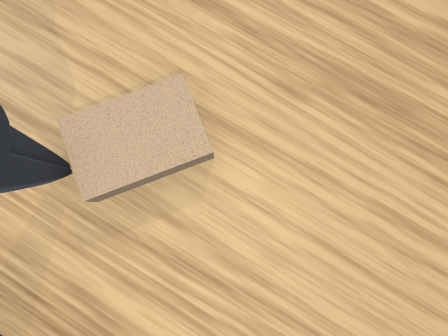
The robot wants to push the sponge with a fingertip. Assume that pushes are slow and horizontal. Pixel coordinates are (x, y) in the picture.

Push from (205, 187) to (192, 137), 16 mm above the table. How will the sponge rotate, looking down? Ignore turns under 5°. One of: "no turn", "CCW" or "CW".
CCW
